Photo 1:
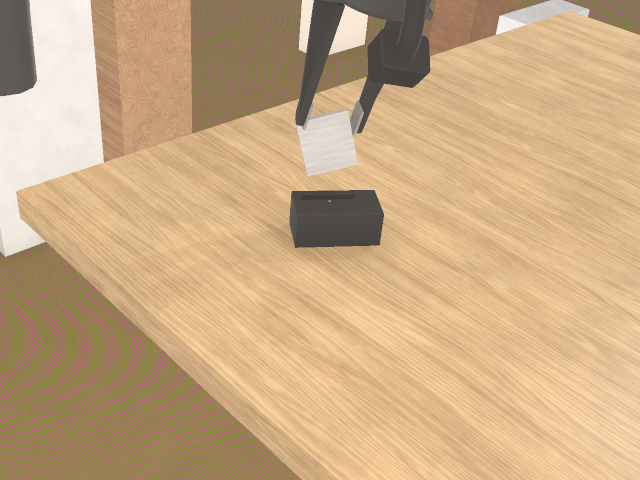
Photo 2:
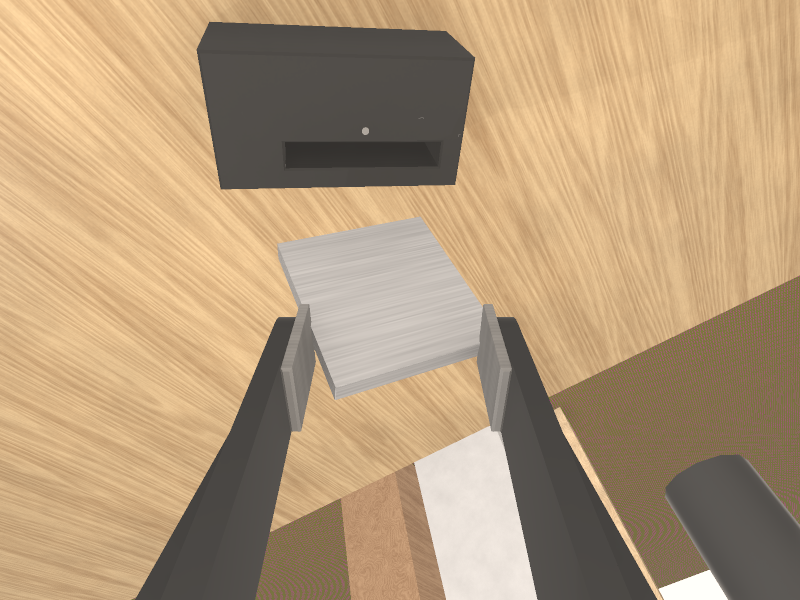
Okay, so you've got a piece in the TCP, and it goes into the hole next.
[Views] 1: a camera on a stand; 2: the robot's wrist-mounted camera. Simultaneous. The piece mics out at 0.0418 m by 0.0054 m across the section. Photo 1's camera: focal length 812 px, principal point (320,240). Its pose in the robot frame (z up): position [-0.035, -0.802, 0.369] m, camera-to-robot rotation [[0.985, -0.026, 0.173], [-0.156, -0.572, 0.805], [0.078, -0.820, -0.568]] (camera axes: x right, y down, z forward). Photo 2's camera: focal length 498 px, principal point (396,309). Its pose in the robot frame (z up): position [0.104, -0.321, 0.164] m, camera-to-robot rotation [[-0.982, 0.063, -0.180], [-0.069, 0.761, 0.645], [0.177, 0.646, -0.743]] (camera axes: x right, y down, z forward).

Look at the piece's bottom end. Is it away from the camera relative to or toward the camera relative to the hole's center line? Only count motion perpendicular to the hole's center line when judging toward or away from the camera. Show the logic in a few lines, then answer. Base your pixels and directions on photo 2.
Photo 2: leading end at (351,236), hole at (364,155)
Photo 1: leading end at (332,169), hole at (328,196)
Let g be the gap along the axis, d the offset away from photo 2's camera, and s the offset to the right in photo 2
s ≈ -9.0 mm
In photo 2 it looks 19.4 mm out along the axis: 0.42 g + 0.91 d + 0.07 s = 19.4
In photo 1 it looks 21.8 mm out along the axis: 0.85 g + 0.47 d - 0.23 s = 21.8
Solving: g = 14.8 mm, d = 15.2 mm
Final answer: away
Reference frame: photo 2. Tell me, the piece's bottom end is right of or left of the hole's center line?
left
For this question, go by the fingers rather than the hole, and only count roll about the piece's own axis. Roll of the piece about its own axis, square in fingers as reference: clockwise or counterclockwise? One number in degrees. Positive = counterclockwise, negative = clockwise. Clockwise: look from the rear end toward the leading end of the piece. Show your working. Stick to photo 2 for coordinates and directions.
Across its leading end, its midline runs from (277,250) to (418,223)
Square in the fingers, that would run from (278,257) to (419,216)
So it's rolled about 7° clockwise
Final answer: -7
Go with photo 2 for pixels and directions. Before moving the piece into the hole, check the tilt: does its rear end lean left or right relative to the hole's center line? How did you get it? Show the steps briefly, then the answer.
Leading end at (351,236)
30 mm back along its center line: (394,314)
If it were straight, that would be at (366,304)
The difference has a component of 24.8 px right
At about 4.17 px/mm, that's 24.8 / 4.17 = 5.9 mm
Its rear end leans asin(5.9 / 30) = 11° that way, so its leading end points left
Final answer: right
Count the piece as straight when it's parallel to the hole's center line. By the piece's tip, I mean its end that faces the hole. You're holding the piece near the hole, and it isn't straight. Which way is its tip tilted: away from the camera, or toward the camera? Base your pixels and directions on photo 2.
toward
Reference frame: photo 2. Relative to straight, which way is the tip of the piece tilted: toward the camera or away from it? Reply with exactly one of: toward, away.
toward
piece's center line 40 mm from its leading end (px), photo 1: (322,123)
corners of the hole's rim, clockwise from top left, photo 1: (300,194), (354,193), (355,198), (301,199)
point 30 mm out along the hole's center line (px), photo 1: (331,163)
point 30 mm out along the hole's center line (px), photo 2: (381,208)
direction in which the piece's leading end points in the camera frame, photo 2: [-0.40, -0.72, 0.56]
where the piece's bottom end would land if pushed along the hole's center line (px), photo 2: (346,210)
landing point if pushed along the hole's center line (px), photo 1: (330,185)
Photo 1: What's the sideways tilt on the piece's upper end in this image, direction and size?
Left, 16°
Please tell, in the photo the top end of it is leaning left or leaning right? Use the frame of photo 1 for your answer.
left
